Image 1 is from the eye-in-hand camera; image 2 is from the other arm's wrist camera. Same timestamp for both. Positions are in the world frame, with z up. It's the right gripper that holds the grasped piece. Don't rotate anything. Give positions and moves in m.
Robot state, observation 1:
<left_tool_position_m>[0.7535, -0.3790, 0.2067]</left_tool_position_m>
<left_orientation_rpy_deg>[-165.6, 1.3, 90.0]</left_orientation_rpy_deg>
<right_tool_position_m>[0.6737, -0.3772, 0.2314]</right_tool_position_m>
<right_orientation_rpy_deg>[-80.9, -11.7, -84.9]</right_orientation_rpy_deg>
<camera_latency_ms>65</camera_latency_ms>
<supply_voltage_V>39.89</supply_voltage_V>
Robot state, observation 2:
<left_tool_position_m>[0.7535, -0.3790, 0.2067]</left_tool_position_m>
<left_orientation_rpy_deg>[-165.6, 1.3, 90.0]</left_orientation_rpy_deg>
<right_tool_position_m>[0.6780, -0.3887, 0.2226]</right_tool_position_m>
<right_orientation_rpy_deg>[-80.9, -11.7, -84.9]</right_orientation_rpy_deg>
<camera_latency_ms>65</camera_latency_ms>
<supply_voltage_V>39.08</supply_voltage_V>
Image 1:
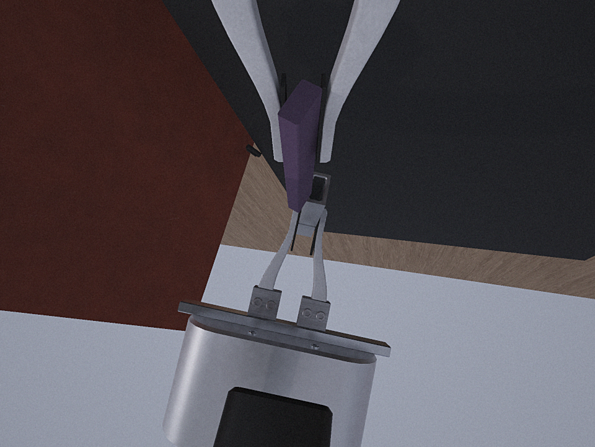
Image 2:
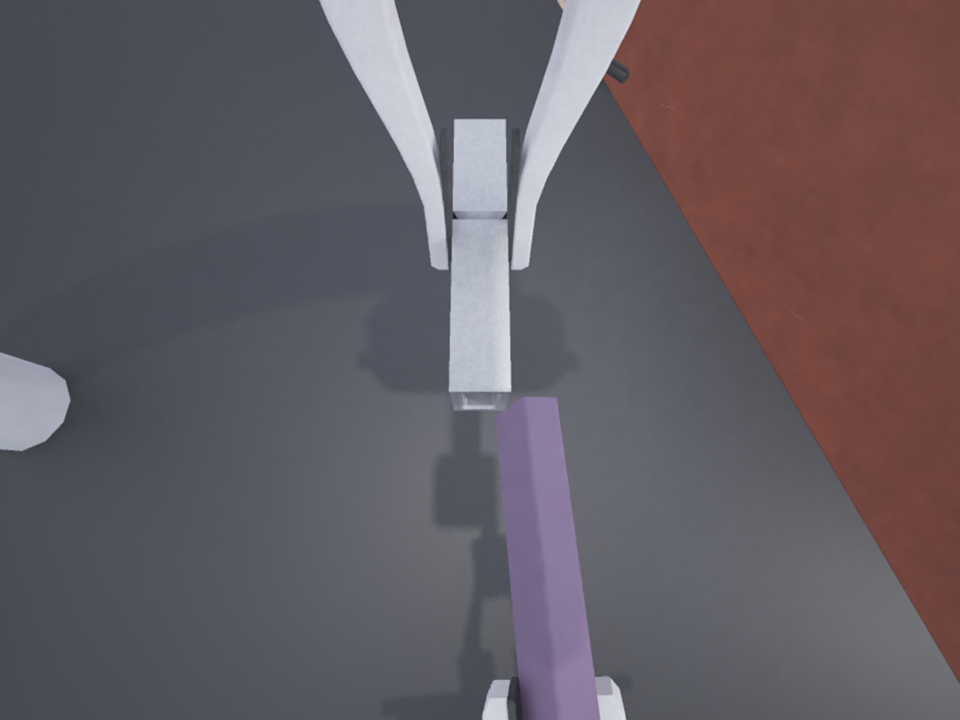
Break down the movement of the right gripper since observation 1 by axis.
[0.0043, -0.0115, -0.0088]
